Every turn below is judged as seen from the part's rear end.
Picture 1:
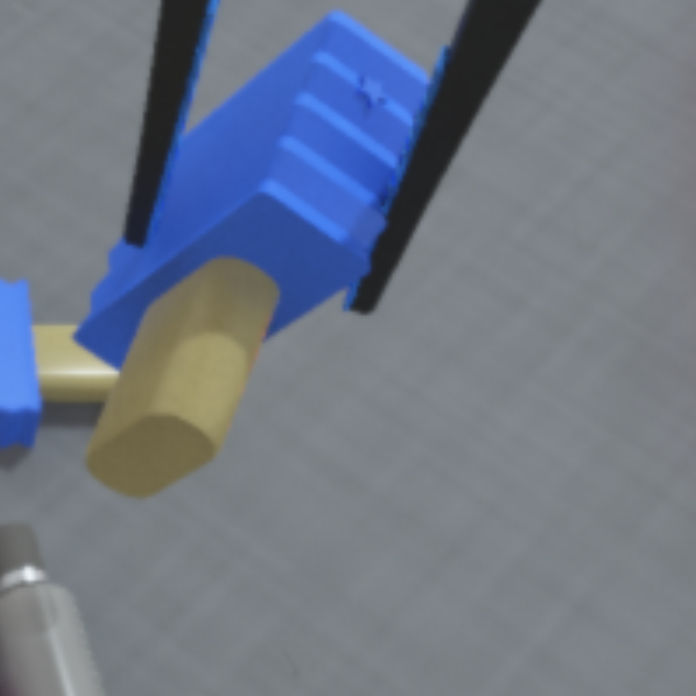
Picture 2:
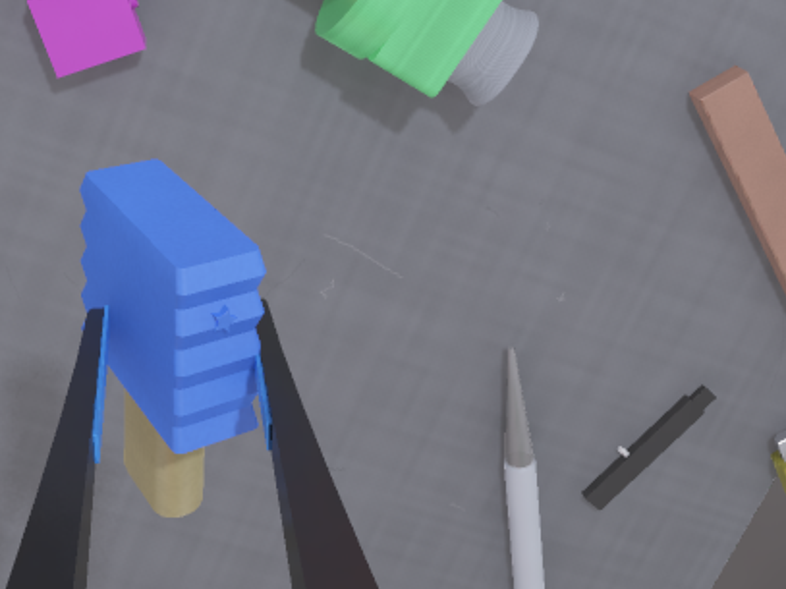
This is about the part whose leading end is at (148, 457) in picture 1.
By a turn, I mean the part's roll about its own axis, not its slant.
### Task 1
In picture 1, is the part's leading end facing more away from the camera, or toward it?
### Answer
Toward
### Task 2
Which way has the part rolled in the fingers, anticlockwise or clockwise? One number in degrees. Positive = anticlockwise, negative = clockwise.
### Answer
+25
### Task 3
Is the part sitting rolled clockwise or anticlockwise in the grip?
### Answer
Anticlockwise
